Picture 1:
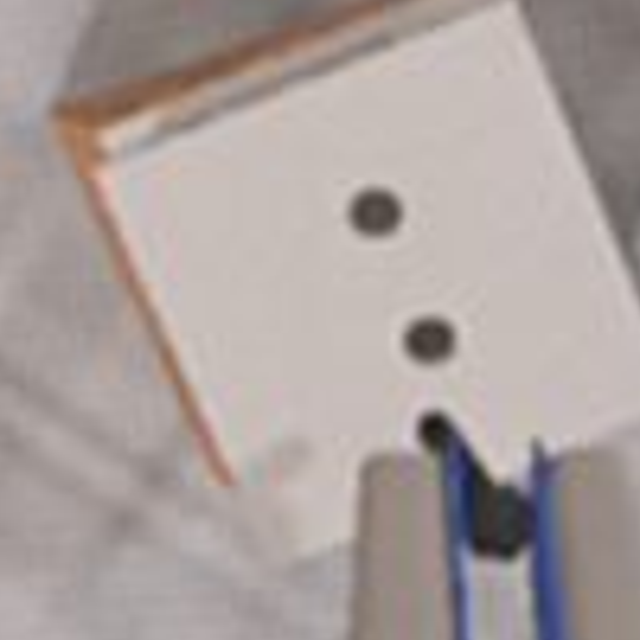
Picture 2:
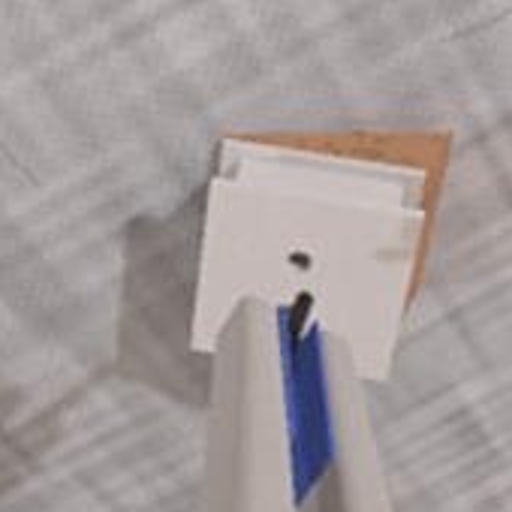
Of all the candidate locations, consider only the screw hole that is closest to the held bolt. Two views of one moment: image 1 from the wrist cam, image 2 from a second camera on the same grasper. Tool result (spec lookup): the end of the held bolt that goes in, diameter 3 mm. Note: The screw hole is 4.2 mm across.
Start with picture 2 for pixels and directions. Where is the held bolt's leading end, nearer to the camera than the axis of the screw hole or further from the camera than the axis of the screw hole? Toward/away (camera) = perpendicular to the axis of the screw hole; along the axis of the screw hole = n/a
nearer
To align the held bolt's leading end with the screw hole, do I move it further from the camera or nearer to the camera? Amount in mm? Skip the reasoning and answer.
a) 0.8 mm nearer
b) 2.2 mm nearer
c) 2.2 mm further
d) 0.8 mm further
c
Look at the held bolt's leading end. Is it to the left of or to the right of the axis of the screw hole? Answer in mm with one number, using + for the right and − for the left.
1.8
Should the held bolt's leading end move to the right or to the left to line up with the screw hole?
left
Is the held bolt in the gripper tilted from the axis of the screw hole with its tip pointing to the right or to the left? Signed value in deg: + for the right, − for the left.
7
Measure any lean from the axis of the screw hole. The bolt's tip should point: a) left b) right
a
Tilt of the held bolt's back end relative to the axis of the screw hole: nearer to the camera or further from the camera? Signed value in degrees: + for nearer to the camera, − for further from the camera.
3
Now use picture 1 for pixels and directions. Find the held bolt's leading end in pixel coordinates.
(434, 428)
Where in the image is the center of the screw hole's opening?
(430, 342)
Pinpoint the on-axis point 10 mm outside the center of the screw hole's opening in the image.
(443, 383)
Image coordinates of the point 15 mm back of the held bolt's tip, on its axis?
(483, 502)
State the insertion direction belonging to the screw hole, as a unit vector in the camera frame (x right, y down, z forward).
[-0.07, -0.07, 1.00]
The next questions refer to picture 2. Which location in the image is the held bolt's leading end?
(305, 298)
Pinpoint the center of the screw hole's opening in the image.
(299, 262)
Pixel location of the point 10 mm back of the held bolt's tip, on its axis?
(291, 335)
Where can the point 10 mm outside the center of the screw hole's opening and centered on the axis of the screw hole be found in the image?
(292, 300)
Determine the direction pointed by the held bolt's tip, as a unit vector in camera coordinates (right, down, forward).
[0.26, -0.31, 0.91]
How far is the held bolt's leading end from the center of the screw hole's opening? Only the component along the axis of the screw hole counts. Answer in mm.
11.9 mm
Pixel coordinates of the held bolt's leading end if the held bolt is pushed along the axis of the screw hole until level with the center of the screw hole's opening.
(312, 253)
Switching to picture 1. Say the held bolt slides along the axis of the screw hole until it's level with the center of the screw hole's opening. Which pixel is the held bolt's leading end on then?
(419, 377)
